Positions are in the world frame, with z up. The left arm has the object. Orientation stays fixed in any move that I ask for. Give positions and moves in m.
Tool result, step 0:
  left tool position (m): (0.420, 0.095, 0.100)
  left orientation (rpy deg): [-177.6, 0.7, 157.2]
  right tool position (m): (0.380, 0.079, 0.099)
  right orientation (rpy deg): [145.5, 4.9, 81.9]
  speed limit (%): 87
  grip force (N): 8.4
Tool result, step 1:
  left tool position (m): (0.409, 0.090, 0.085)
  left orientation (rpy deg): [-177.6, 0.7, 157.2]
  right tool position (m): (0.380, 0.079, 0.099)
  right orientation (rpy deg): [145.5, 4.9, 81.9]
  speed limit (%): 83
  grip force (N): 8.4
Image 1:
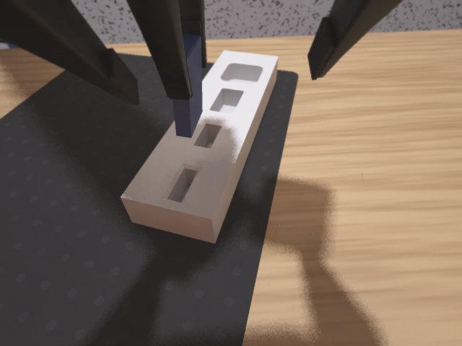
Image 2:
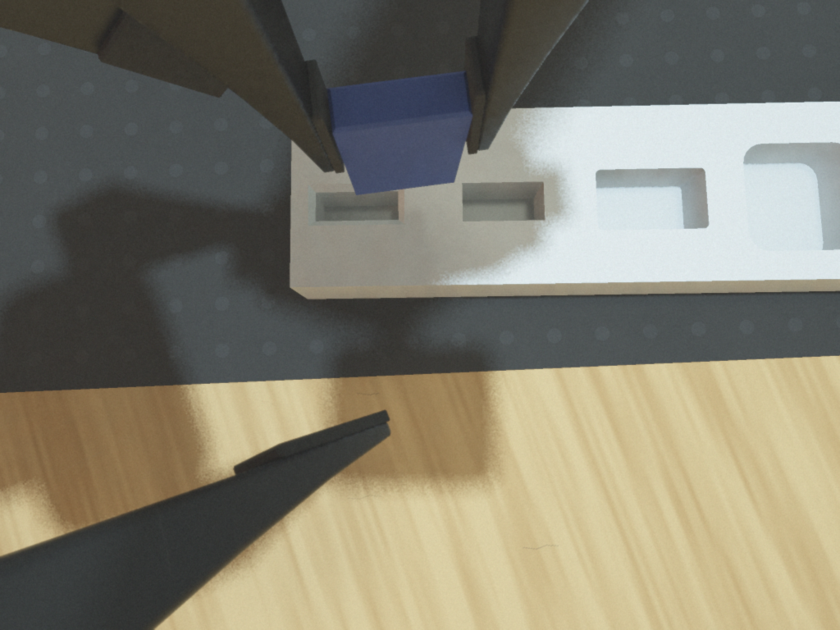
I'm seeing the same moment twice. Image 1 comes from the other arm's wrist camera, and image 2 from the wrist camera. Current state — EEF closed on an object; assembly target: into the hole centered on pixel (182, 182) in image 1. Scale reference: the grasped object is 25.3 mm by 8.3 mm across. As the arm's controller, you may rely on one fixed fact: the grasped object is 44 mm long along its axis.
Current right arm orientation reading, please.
[145.5, 4.9, 81.9]

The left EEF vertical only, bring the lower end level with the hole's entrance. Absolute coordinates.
(0.409, 0.090, 0.052)

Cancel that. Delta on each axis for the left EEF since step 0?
(-0.011, -0.005, -0.015)
